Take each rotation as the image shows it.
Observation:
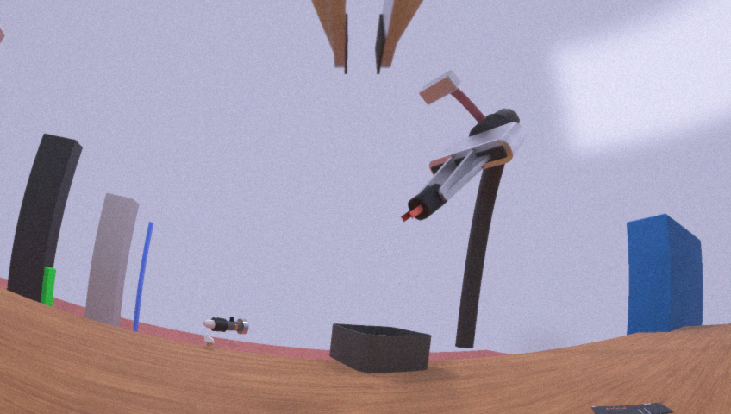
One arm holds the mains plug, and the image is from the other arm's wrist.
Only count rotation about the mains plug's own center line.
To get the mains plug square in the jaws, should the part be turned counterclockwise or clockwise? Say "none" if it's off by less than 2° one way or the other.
clockwise
